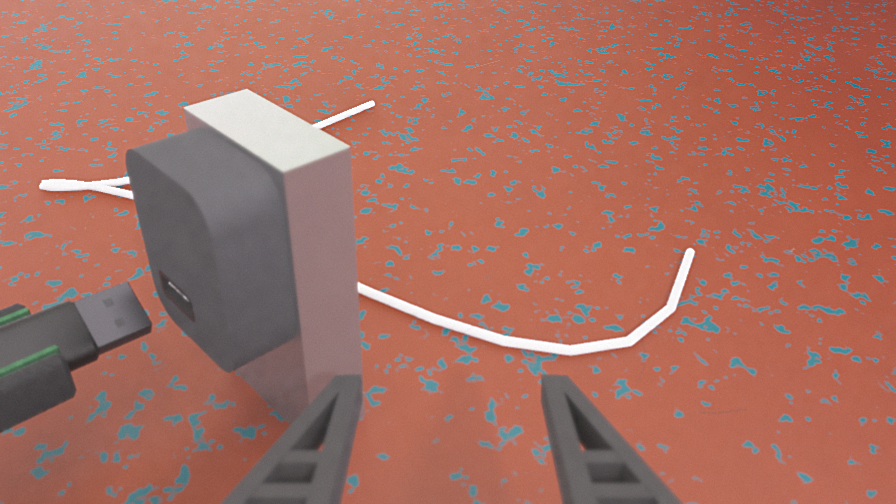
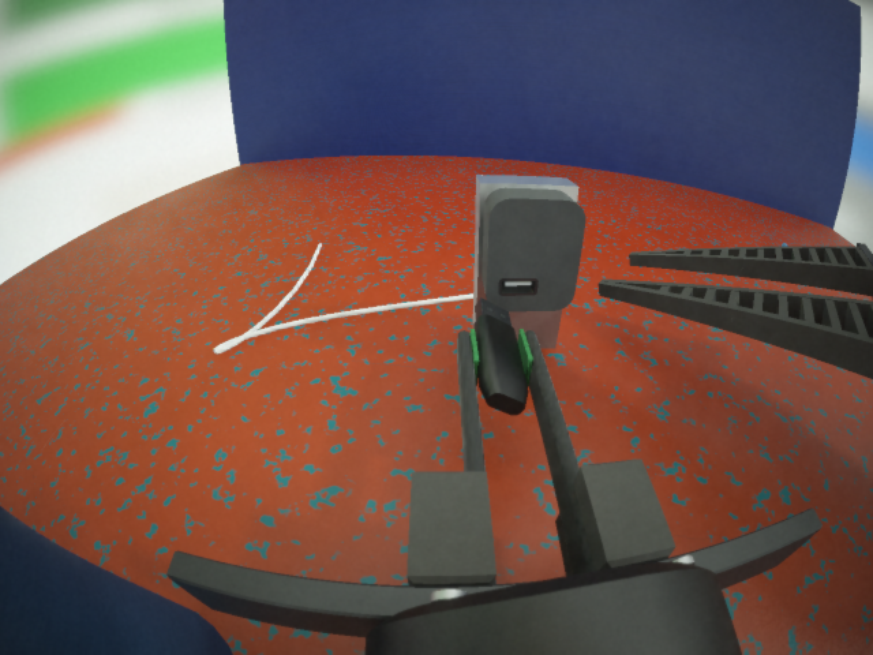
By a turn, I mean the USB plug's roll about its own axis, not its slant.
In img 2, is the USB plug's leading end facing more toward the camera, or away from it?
Away
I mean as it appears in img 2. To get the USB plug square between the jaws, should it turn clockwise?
No
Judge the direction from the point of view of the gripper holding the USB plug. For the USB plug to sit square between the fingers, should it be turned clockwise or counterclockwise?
Counterclockwise
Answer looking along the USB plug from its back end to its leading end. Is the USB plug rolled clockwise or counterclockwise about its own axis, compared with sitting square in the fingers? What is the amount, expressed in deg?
Clockwise, 28 degrees
